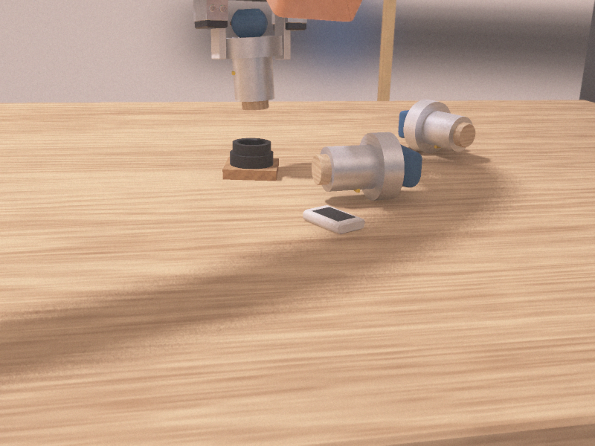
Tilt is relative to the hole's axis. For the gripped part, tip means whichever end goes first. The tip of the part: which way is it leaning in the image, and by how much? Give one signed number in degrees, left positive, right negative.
-4.2°

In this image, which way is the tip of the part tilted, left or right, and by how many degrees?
Right, 4.2 degrees

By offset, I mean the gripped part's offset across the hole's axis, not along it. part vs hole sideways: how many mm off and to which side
3 mm, right

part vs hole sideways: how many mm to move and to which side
3 mm, left

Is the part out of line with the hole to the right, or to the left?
right
